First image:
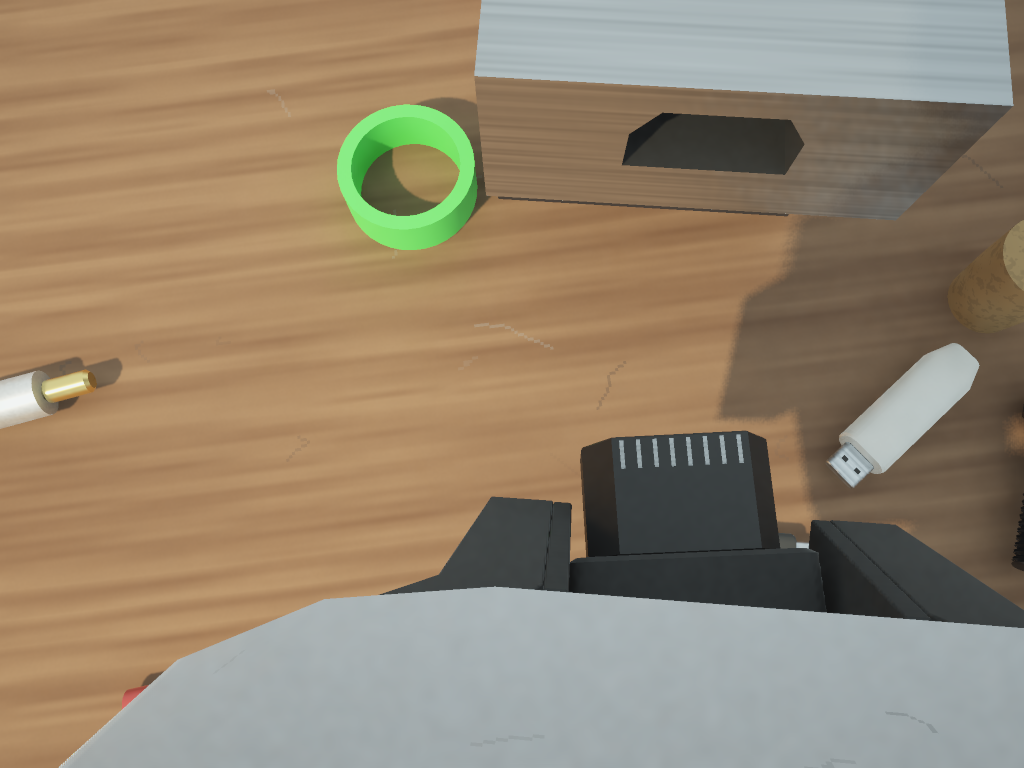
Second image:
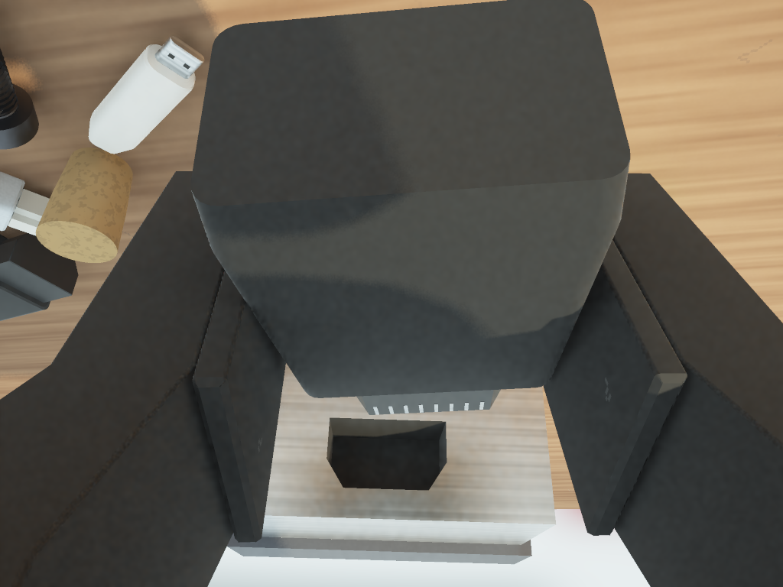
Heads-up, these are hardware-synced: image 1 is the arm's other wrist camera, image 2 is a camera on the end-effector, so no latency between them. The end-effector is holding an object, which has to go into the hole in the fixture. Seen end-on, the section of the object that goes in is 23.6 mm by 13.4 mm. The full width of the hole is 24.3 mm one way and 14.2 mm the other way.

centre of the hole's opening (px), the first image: [714, 144]
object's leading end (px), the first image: [671, 444]
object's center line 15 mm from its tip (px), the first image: [683, 562]
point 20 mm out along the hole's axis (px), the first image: [711, 277]
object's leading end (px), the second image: [426, 366]
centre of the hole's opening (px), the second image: [386, 453]
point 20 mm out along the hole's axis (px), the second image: [389, 423]
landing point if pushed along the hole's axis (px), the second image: [409, 447]
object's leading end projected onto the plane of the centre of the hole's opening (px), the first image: [679, 148]
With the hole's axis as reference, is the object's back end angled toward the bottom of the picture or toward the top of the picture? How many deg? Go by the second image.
down, 2 degrees
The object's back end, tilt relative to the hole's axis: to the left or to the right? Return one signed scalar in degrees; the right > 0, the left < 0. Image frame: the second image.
-7
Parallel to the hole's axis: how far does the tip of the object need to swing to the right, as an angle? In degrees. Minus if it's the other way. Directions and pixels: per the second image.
-7
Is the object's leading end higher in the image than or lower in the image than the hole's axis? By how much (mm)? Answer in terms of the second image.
higher, 1.3 mm
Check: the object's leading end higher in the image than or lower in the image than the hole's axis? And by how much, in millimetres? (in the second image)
higher, 1.3 mm
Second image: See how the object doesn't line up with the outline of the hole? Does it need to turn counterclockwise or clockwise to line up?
clockwise
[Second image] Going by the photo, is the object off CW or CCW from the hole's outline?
It's off 3° CCW.
